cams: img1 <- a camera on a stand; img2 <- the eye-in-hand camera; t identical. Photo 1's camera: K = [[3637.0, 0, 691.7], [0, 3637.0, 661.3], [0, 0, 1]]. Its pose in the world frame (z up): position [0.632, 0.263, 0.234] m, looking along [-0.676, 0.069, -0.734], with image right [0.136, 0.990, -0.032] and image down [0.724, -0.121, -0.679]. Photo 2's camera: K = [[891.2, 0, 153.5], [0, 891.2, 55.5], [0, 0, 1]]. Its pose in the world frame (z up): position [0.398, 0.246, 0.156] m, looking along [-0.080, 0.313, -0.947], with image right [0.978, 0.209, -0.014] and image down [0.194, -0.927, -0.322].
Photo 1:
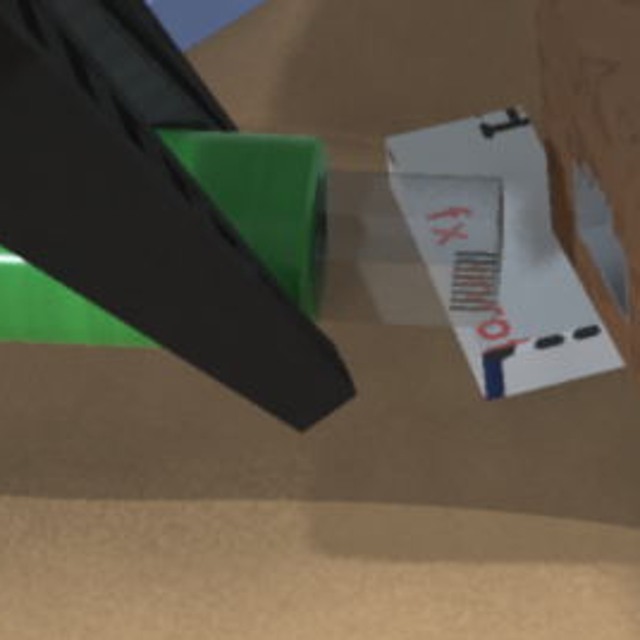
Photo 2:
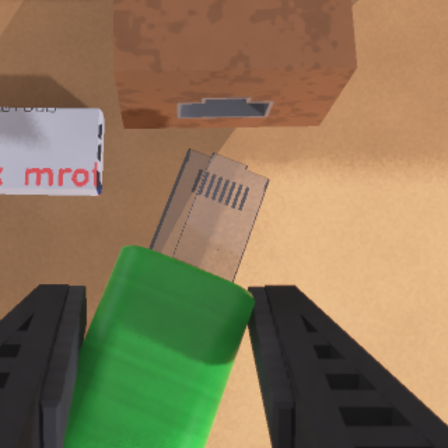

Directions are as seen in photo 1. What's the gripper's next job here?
Tilt the held Ethernet plug's rear end 17° toward the bottom of the picture and 15° toward the viewer, pivoting on its leading end. Move the held Ethernet plug 1.4 mm toward the bottom of the picture and 1.3 mm away from the viewer. Then push it straight in.
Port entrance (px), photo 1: (601, 242)
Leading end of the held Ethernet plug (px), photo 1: (499, 252)
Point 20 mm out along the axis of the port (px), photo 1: (374, 303)
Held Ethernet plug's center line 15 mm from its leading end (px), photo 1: (319, 244)
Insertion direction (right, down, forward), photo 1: [0.94, -0.28, 0.22]
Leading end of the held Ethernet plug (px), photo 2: (227, 169)
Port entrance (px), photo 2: (223, 110)
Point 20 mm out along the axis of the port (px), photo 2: (229, 252)
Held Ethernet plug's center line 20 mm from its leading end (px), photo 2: (175, 309)
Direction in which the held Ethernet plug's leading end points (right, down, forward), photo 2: [0.37, -0.86, 0.35]
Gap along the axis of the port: 8.9 mm
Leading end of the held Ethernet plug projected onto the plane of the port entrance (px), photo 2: (225, 106)
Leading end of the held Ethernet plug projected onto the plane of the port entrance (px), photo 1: (600, 225)
